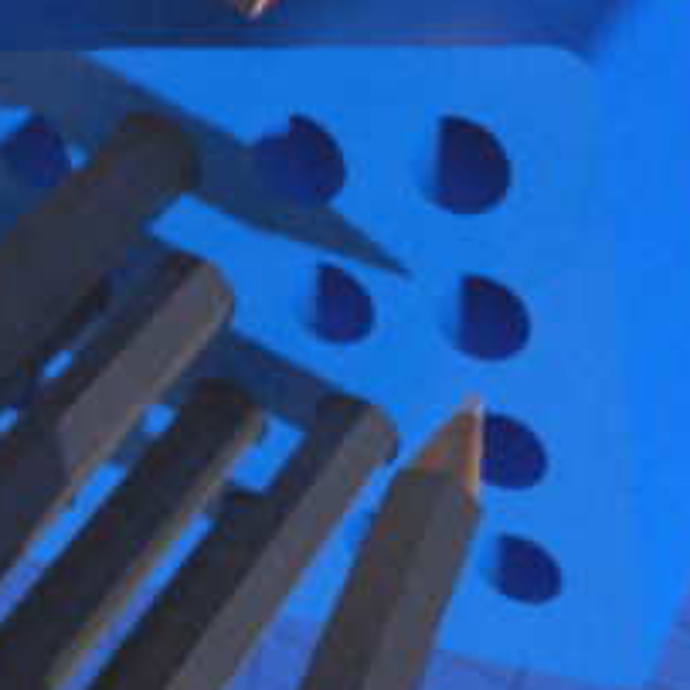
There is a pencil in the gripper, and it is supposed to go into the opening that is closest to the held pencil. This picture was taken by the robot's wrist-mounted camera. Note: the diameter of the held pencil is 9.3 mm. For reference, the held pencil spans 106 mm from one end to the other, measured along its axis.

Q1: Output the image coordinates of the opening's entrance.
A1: (480, 318)
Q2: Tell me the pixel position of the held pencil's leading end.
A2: (476, 396)
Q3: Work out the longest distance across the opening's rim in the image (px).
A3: 105
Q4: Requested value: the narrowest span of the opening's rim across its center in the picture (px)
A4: 80
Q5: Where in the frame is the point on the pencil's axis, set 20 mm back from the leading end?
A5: (413, 549)
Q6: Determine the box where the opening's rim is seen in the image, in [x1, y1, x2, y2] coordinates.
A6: [431, 273, 530, 361]
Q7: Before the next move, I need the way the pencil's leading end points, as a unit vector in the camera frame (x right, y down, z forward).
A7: [0.39, -0.67, 0.63]
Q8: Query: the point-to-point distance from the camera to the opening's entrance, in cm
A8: 15.2 cm
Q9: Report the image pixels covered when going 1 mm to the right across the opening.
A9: 10.5
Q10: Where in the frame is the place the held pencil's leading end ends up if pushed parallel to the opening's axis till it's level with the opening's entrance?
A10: (517, 333)
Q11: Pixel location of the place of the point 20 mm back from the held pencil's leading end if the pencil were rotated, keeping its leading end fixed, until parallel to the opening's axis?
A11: (385, 536)
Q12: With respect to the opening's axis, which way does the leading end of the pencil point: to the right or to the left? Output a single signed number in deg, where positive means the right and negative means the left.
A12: -7
